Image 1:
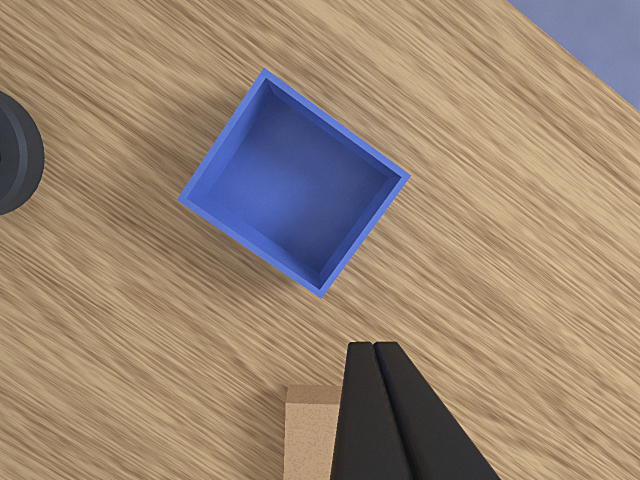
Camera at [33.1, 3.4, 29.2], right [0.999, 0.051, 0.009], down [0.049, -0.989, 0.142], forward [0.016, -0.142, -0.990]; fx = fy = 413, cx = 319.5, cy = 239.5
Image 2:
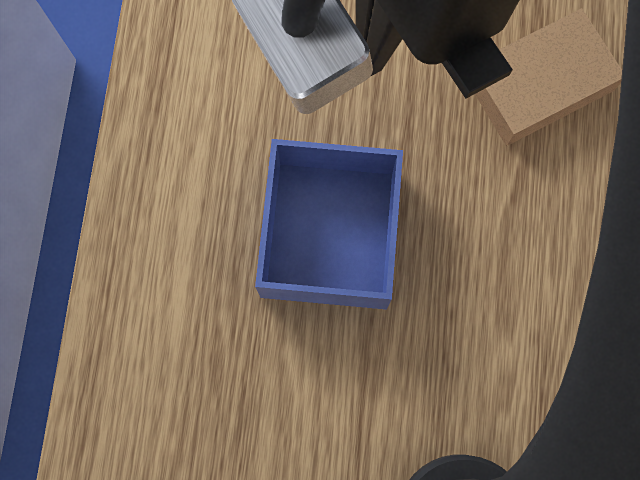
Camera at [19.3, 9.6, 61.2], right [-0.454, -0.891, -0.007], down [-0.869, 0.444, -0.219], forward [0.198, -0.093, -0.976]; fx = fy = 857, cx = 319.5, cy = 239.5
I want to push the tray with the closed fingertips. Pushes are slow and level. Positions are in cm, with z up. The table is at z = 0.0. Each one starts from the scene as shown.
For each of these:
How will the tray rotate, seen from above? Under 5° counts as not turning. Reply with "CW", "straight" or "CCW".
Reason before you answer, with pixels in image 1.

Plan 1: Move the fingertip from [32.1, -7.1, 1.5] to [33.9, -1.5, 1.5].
Center of mass: [296, 186]
Path: [294, 330] to [324, 253]
Looking along the push, its line passes 3.4 cm right of the center of mass.
Pushing on the right turns it counterclockwise.
Answer: CCW

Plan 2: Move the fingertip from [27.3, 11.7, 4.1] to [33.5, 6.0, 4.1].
Center of mass: [296, 186]
Path: [221, 29] to [324, 135]
Looking along the push, its line passes 3.5 cm left of the center of mass.
Pushing on the left turns it clockwise.
Answer: CW

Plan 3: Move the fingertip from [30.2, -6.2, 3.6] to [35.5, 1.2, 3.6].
Center of mass: [296, 186]
Path: [263, 327] to [353, 217]
Looking along the push, its line passes 4.0 cm right of the center of mass.
Pushing on the right turns it counterclockwise.
Answer: CCW
